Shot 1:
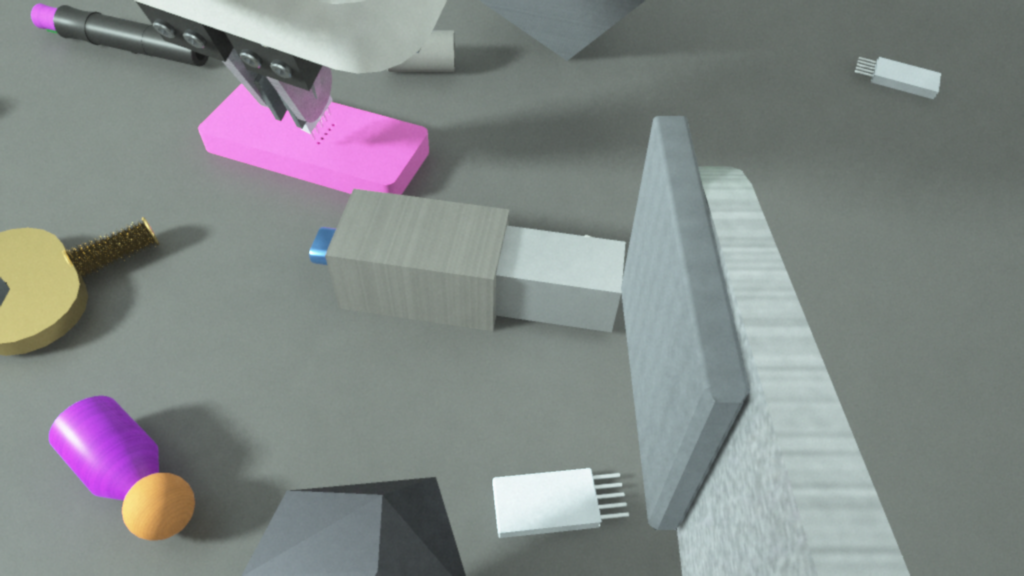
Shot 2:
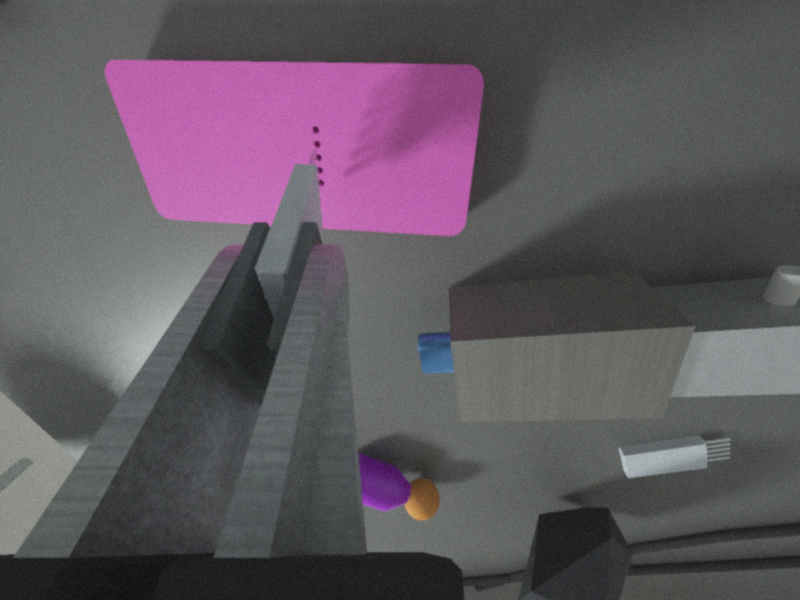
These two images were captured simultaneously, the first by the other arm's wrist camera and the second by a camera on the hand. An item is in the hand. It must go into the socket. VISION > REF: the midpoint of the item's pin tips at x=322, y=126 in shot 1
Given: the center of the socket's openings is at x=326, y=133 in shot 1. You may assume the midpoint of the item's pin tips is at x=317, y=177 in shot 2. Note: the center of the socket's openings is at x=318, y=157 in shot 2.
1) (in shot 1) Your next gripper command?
Swing the item's tail end 7° right and 21° to the far side, pivoting on its tip. Turn it 6° counterclockwise, as seen from its tail end. Move the item 0.7 mm right and 3.0 mm to the far side. Then guide it straight in.

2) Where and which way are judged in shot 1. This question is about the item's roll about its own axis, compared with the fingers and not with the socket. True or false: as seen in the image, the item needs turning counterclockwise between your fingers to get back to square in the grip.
True

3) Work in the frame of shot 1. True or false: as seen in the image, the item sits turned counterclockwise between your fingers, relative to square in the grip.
False
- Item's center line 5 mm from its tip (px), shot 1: x=318, y=118
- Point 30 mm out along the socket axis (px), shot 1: x=309, y=57
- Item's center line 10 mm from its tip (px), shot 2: x=308, y=208
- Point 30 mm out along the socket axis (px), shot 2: x=241, y=189
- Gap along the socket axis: 5.7 mm
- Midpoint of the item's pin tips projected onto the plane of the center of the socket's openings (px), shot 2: x=325, y=172
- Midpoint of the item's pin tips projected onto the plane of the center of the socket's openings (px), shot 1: x=325, y=139
